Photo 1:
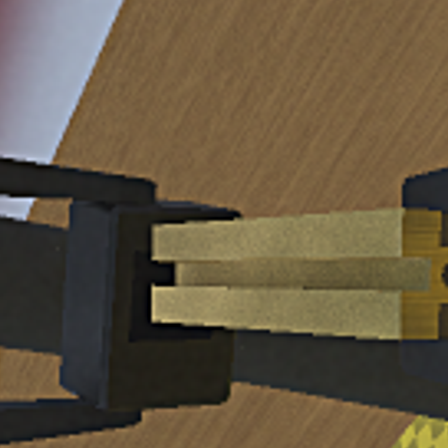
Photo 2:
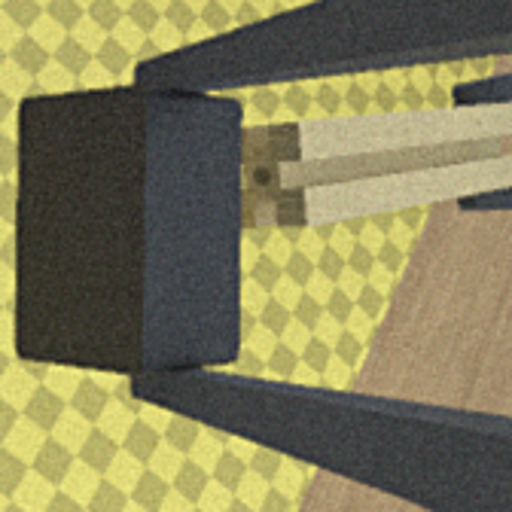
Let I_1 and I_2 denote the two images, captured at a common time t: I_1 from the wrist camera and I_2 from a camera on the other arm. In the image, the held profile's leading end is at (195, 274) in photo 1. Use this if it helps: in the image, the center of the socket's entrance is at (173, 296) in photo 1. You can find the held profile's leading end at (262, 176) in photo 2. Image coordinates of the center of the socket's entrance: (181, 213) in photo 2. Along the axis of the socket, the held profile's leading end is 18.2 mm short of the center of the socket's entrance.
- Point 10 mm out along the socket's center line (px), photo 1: (193, 303)
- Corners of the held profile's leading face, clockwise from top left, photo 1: (153, 225), (238, 230), (236, 321), (150, 321)
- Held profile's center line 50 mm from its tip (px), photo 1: (323, 275)
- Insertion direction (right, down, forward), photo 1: [-0.62, -0.13, 0.77]
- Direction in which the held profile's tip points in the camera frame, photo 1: [-0.63, 0.01, 0.78]
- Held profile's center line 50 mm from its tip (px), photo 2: (402, 157)
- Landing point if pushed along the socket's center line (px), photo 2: (198, 172)
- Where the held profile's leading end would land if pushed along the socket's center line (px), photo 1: (158, 263)

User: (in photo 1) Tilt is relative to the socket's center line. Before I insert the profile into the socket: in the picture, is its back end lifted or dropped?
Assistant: Lifted

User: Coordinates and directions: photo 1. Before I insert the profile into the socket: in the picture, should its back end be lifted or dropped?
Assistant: Dropped

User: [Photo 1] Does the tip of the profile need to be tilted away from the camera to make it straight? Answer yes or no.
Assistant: no

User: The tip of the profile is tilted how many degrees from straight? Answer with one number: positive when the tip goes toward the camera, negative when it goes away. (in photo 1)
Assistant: -2°

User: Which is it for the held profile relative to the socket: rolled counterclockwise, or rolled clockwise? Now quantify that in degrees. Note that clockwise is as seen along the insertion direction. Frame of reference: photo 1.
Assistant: Clockwise, 1°

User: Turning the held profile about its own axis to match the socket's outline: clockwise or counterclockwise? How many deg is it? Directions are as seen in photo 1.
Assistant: Counterclockwise, 1°

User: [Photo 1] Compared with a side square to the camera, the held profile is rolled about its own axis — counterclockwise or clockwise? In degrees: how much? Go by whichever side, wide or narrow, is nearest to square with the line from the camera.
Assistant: Clockwise, 1°

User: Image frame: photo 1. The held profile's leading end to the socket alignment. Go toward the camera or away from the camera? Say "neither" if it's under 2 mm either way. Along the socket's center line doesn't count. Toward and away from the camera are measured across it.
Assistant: Away

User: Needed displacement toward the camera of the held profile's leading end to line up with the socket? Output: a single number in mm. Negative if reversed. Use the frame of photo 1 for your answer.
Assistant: -6.2
